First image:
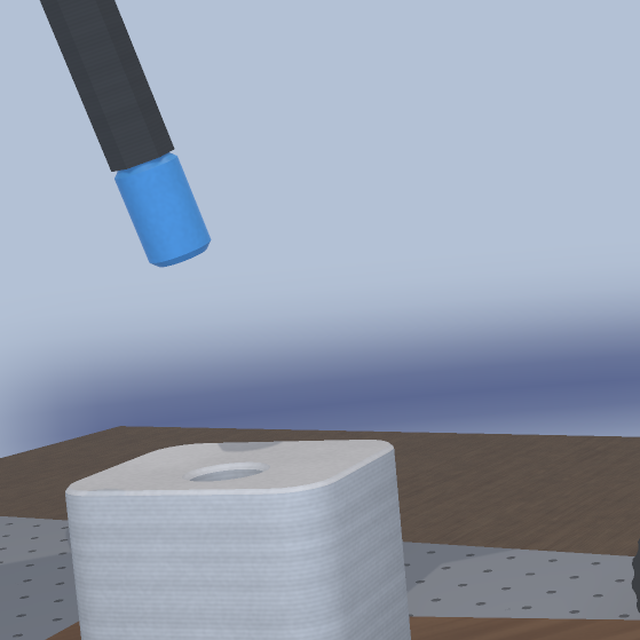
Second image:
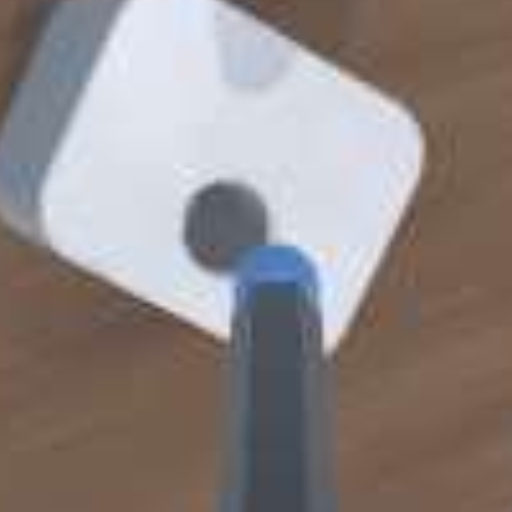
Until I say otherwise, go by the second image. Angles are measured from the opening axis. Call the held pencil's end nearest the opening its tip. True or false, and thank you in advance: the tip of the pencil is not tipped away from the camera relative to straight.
False
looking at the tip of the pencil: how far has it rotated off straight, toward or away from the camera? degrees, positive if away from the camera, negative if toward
+12°
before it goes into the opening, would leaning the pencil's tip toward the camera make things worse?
no
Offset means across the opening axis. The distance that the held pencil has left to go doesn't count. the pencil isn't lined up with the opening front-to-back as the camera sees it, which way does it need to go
back, away from the camera
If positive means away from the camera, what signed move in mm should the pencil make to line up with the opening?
+1.6 mm
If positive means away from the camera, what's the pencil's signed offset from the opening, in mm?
-1.6 mm
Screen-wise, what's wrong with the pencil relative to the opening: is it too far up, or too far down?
It's too far down on the screen.
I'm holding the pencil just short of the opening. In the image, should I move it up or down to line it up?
up
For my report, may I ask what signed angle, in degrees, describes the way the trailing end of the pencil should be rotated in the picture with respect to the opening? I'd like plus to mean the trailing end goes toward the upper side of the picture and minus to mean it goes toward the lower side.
+13°
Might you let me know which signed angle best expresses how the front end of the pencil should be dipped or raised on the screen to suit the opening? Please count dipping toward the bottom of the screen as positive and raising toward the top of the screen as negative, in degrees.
+13°
